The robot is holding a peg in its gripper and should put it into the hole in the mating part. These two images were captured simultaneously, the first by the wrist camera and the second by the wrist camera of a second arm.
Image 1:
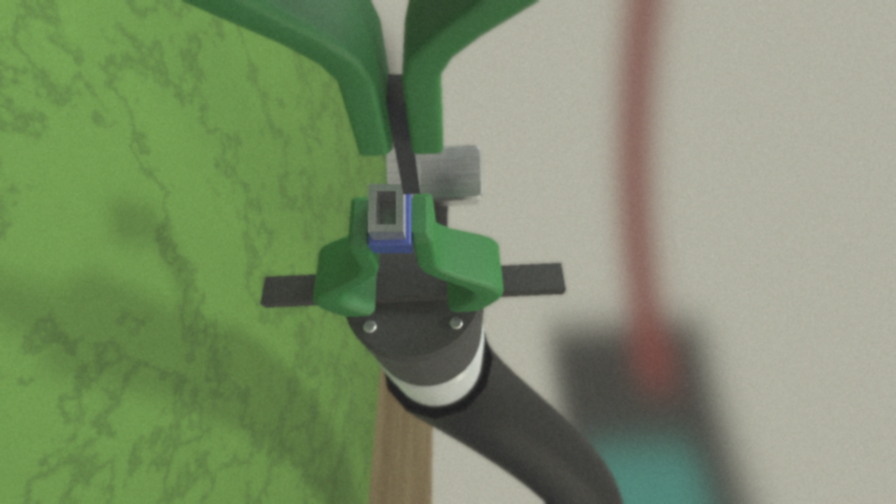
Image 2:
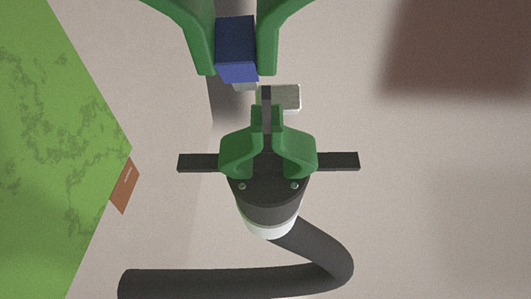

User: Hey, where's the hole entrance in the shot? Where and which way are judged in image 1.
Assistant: (385, 207)
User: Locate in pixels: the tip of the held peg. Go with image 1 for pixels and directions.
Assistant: (412, 181)
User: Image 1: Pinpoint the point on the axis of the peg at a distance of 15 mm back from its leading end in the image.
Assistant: (405, 135)
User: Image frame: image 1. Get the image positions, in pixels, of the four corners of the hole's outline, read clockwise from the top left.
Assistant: (376, 190), (396, 190), (395, 224), (375, 224)
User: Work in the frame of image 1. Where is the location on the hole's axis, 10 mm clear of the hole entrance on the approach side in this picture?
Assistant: (381, 195)
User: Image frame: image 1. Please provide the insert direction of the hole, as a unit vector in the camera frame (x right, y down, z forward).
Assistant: [-0.05, 0.17, 0.98]
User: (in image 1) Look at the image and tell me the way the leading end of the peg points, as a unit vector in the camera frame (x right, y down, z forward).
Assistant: [0.02, 0.48, 0.87]
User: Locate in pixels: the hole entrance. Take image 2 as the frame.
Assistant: (246, 75)
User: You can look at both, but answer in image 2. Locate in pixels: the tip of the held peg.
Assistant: (266, 92)
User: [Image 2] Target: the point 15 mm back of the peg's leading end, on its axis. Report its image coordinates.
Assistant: (266, 113)
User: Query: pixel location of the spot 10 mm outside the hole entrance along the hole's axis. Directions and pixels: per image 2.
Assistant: (250, 85)
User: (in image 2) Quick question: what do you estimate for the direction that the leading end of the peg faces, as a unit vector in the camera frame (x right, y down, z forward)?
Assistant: [-0.02, -0.47, -0.88]
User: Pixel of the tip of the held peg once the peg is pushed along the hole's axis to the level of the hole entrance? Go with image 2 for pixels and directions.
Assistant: (264, 84)
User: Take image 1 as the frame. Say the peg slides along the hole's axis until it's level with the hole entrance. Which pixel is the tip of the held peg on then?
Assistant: (413, 191)
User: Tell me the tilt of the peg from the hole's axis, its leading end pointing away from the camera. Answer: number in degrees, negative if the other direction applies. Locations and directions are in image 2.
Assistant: 18
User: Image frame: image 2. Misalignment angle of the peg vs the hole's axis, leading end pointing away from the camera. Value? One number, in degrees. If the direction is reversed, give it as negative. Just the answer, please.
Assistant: 18
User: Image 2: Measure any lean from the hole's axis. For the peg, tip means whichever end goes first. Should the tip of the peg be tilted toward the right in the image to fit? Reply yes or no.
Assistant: no
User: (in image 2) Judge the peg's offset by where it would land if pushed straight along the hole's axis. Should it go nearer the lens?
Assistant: No
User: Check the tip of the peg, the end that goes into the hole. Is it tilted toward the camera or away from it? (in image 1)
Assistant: Toward the camera
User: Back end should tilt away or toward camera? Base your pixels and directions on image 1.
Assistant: toward
